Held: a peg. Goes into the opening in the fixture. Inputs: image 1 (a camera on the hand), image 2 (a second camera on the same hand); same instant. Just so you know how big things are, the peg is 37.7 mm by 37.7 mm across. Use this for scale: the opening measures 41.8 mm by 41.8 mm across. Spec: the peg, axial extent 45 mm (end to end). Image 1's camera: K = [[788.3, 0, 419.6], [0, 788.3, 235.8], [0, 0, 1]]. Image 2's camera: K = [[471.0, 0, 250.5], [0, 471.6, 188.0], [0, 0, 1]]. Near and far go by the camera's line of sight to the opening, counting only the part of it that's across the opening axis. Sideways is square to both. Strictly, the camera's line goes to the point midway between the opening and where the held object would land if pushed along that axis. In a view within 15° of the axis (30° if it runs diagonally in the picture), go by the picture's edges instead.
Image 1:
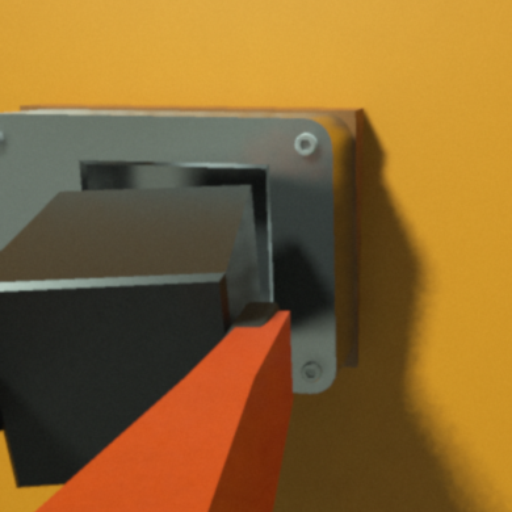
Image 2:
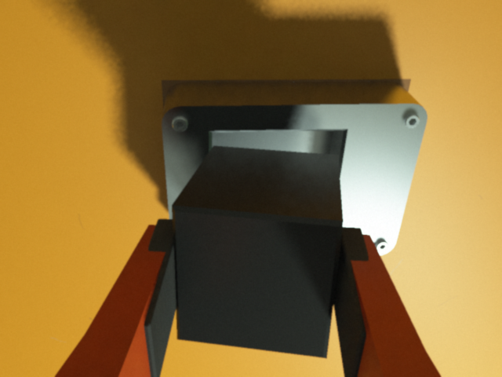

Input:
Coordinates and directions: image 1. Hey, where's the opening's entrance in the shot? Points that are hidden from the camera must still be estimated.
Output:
(177, 259)
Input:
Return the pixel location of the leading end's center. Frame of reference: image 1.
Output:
(168, 271)
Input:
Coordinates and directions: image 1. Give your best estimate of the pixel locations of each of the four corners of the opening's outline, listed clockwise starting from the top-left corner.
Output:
(83, 164), (264, 169), (270, 352), (98, 342)
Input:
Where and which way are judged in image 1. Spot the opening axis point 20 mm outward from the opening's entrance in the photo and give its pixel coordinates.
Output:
(134, 282)
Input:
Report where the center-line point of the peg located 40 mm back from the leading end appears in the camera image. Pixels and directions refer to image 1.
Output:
(123, 370)
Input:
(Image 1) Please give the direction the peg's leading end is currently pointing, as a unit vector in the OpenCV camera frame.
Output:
[-0.11, -0.37, 0.92]
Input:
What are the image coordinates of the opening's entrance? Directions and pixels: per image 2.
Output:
(275, 188)
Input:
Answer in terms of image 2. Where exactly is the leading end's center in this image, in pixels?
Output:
(272, 205)
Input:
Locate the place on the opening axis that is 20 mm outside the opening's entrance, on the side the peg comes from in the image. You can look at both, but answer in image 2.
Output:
(284, 225)
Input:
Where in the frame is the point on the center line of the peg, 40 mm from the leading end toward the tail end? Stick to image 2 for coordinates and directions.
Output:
(255, 274)
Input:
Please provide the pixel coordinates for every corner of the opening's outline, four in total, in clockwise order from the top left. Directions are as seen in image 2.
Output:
(212, 133), (344, 131), (328, 235), (213, 239)
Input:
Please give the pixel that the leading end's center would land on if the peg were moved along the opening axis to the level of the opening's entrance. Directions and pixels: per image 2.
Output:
(268, 188)
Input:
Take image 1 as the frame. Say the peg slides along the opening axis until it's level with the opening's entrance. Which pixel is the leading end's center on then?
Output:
(187, 260)
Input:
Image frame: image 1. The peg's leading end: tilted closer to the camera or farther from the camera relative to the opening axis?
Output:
Farther
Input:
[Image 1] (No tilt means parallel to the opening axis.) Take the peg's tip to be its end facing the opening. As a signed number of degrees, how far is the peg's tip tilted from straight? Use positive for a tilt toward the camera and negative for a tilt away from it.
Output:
-8°
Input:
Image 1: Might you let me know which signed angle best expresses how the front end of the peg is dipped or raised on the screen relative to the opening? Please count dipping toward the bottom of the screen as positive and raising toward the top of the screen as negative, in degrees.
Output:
-15°
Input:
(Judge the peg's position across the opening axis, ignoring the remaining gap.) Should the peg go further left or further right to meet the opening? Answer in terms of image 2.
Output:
right
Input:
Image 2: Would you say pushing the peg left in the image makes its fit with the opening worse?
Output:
Yes
